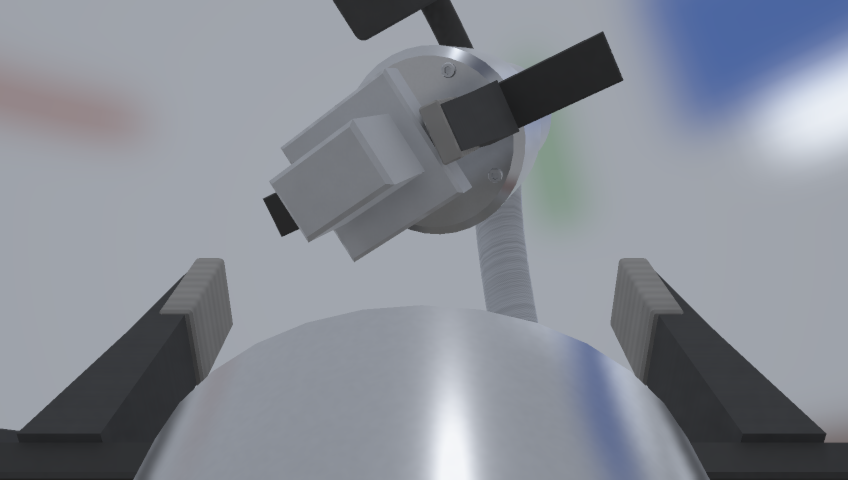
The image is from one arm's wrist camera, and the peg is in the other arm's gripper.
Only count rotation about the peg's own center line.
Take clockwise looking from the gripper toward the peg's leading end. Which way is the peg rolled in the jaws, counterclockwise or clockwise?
Clockwise
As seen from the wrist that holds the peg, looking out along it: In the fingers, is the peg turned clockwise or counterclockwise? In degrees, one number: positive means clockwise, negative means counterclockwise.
+9
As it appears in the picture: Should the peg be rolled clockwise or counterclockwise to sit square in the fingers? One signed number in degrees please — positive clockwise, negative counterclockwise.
+9
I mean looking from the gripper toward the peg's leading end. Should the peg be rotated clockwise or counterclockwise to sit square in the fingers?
Counterclockwise
